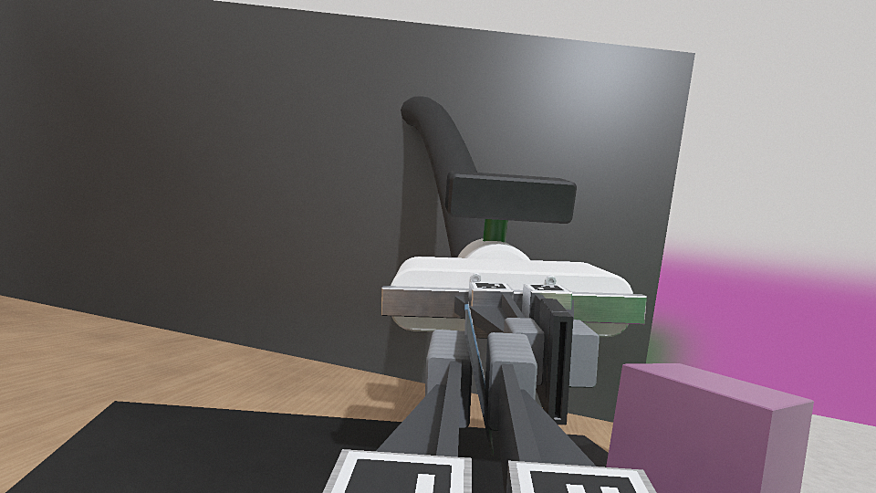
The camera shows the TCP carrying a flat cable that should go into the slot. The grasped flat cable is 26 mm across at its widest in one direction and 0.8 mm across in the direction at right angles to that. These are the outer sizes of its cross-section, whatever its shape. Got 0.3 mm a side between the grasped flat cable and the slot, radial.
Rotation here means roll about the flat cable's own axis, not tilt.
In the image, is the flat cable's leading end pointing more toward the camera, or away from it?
Away
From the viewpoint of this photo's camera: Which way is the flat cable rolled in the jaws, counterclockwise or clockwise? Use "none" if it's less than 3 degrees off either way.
Counterclockwise
